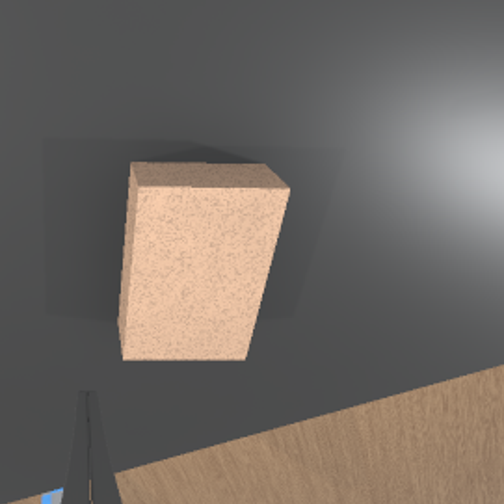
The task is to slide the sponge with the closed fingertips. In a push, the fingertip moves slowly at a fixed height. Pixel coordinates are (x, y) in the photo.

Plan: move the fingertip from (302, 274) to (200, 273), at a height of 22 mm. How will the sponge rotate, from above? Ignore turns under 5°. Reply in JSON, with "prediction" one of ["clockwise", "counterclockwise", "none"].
{"prediction": "none"}

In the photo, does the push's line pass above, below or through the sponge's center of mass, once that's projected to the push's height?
Through it

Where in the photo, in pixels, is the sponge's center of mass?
(191, 266)
